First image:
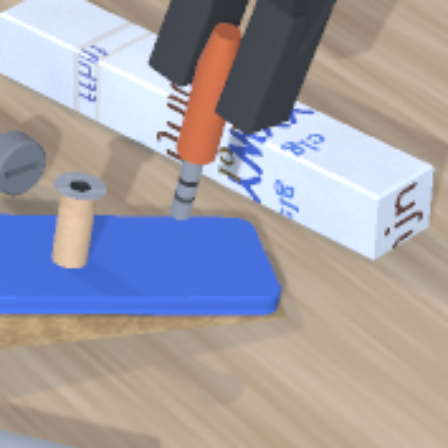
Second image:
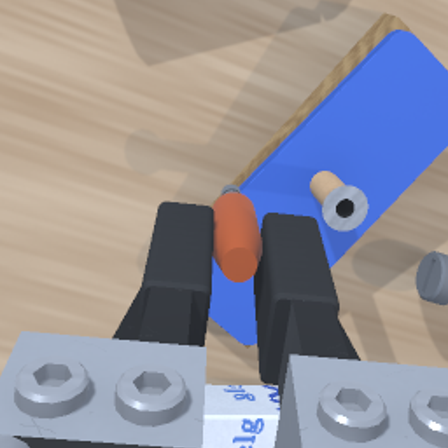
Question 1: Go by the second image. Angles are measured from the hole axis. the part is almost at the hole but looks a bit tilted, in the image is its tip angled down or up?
its tip is angled down.
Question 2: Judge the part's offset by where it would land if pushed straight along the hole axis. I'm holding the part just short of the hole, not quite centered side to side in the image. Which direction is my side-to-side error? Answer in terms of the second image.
Leftward.
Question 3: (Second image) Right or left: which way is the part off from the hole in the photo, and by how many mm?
Left, 24 mm
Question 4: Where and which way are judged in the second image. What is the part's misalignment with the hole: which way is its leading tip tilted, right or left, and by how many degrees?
Right, 7 degrees
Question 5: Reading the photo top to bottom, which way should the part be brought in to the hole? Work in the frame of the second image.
Toward the bottom
